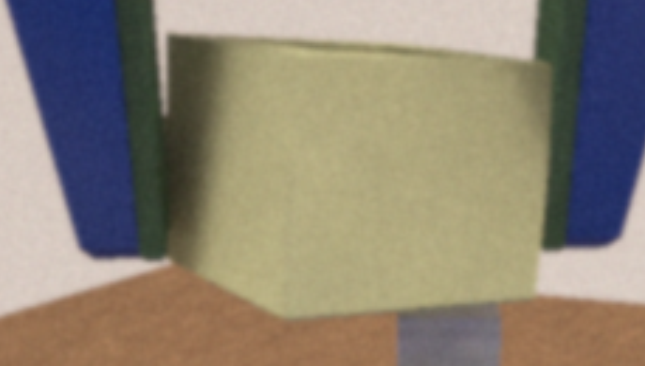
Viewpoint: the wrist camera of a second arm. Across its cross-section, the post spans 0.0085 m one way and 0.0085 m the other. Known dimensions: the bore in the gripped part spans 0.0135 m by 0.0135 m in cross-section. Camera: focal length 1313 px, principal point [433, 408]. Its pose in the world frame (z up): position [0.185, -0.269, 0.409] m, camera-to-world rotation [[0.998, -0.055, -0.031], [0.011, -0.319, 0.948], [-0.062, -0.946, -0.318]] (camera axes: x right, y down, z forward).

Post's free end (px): [448, 307]
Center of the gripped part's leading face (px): [345, 278]
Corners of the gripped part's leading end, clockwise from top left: [160, 258], [392, 246], [541, 300], [284, 322]
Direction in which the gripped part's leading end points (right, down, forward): [-0.07, 0.95, 0.30]
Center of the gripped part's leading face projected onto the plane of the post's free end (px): [346, 307]
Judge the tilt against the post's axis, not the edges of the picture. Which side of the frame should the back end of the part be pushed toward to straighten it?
Left
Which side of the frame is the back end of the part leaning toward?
Right
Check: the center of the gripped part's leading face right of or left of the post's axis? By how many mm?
Left, 8.6 mm
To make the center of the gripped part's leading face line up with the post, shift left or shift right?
Right
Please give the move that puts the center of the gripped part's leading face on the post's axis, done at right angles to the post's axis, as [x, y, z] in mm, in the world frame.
[8.6, 0.1, -0.5]
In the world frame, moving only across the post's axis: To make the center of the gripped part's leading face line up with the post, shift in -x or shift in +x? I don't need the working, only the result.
+x
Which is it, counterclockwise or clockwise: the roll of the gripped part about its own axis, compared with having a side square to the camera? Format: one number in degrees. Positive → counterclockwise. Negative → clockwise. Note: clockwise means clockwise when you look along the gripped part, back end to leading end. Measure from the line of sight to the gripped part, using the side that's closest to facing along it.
30.1
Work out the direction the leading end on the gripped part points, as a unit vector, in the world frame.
[-0.13, -0.02, -0.99]
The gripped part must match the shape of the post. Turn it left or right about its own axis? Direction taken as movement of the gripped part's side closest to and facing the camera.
Left
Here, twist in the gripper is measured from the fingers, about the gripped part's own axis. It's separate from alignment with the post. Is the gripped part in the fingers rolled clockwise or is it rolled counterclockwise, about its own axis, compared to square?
Counterclockwise
